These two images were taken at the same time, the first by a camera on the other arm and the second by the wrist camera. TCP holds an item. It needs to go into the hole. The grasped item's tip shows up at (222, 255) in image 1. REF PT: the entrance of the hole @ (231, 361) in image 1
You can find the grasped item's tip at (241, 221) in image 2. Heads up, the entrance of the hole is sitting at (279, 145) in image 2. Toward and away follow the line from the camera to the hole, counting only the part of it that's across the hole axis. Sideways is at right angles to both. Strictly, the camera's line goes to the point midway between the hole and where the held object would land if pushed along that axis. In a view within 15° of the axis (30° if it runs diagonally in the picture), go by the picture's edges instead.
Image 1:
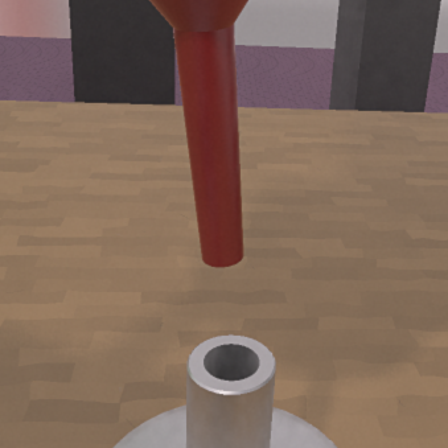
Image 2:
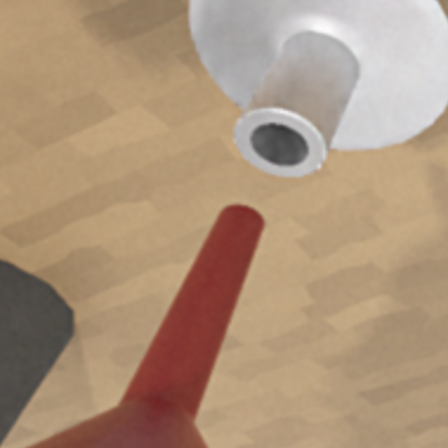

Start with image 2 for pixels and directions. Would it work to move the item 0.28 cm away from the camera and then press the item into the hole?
No. Swing the item's back end 5° away from the camera, pivoting on its leading end. Then make that move, and guide it straight in.
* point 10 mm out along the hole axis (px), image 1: (233, 319)
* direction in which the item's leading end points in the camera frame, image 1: [0.04, 0.91, 0.42]
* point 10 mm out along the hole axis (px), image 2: (263, 177)
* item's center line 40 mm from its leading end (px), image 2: (158, 409)
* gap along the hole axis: 2.47 cm
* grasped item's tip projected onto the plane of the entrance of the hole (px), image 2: (284, 135)
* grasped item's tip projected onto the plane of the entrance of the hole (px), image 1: (219, 366)

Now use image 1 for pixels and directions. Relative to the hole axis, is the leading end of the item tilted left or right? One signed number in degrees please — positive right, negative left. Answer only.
+6
